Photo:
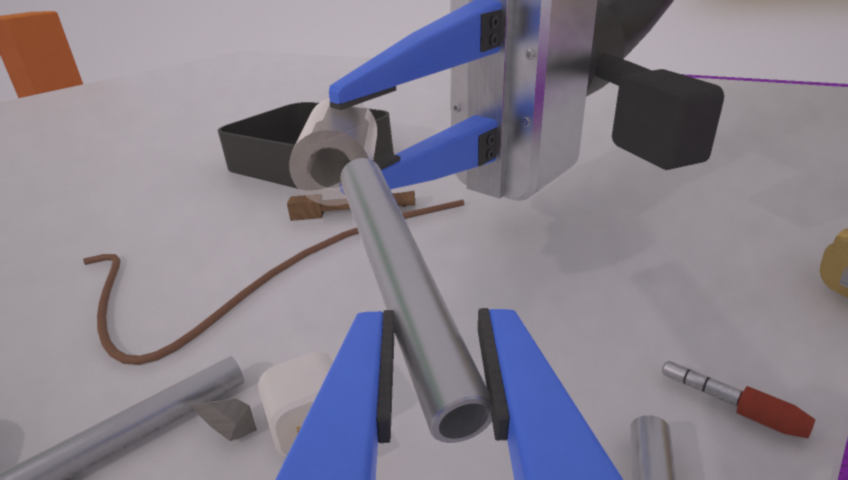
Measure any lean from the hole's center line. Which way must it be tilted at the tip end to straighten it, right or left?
right
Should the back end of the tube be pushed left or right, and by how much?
Left, 16°
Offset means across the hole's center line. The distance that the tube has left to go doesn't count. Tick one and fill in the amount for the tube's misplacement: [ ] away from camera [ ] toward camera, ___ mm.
Toward camera, 7 mm
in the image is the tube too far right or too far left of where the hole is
too far right
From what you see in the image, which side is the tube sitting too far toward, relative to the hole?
The right
